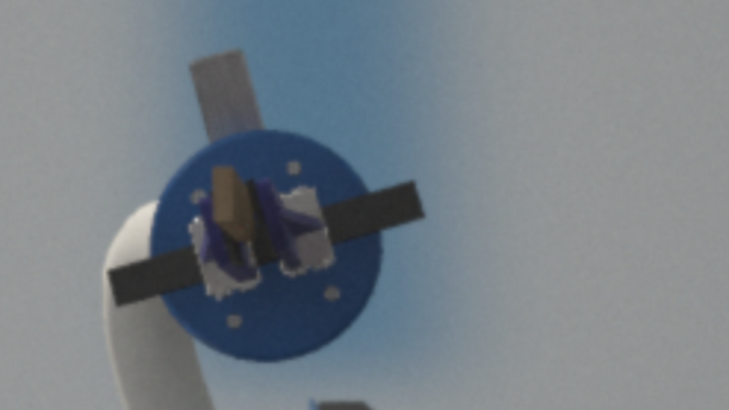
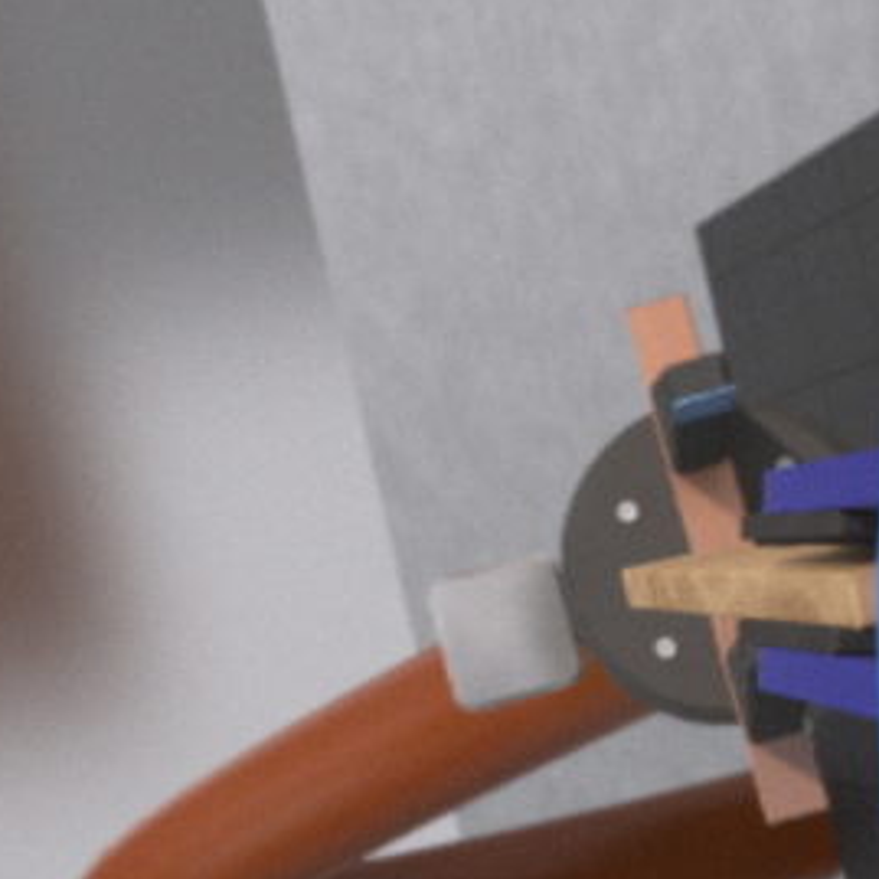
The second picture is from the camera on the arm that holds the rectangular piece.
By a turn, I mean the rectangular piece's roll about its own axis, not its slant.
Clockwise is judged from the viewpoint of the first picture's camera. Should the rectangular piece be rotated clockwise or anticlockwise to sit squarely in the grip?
Anticlockwise
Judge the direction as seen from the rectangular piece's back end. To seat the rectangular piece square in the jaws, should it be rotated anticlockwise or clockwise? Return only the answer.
Clockwise
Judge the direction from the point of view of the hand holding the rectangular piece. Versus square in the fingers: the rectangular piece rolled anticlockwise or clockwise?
Anticlockwise
